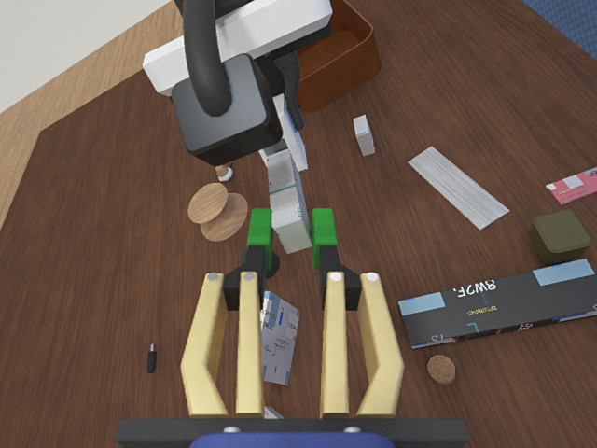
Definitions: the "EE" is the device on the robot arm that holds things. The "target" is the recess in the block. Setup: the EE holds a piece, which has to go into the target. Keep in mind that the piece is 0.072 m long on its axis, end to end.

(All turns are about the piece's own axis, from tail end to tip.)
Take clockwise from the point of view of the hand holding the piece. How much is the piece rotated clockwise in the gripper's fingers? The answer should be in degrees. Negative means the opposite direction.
-19
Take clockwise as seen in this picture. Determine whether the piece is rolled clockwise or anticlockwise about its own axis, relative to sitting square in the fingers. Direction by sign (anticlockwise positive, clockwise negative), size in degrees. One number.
19
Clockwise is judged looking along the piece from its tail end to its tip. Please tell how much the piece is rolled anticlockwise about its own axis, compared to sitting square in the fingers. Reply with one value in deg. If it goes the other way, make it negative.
19
